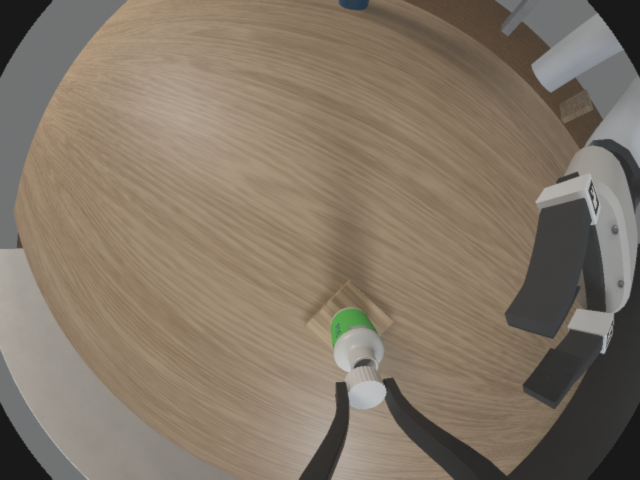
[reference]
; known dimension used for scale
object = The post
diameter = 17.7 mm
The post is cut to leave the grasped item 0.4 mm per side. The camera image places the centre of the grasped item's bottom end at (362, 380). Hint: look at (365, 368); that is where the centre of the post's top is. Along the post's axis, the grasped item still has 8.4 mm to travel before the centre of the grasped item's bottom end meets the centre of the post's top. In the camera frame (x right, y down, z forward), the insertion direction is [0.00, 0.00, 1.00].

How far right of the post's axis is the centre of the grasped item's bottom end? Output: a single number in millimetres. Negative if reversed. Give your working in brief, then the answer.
Leading end at (362, 380), post at (365, 368)
Gap along the axis ≈ 8.4 mm
Pushed straight on, it lands at (360, 373)
Its miss has a component of 6.2 px left
Scale that way ≈ 1.6 px/mm
Offset = 6.2 / 1.6 = 3.9 mm
=> -3.9

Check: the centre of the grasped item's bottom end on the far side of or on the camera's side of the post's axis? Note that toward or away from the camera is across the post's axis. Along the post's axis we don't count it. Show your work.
Leading end at (362, 380), post at (365, 368)
Gap along the axis ≈ 8.4 mm
Pushed straight on, it lands at (360, 373)
Its miss has a component of 3.3 px away from the camera
Scale that way ≈ 1.22 px/mm
Offset = 3.3 / 1.22 = 2.7 mm
=> Far side

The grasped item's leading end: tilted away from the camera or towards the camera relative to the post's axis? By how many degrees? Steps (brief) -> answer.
Leading end at (362, 380)
10 mm back along its center line: (365, 390)
If it were straight, that would be at (365, 390)
The difference has a component of 0.0 px towards the camera
At about 1.26 px/mm, that's 0.0 / 1.26 = 0.0 mm
Its tail end leans asin(0.0 / 10) = 0° that way
=> 0°

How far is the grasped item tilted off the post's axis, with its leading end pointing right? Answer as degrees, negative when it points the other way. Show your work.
Leading end at (362, 380)
10 mm back along its center line: (365, 390)
If it were straight, that would be at (365, 390)
The difference has a component of 0.0 px left
At about 1.79 px/mm, that's 0.0 / 1.79 = 0.0 mm
Its tail end leans asin(0.0 / 10) = 0° that way
=> 0
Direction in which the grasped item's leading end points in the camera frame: [0.00, 0.00, 1.00]
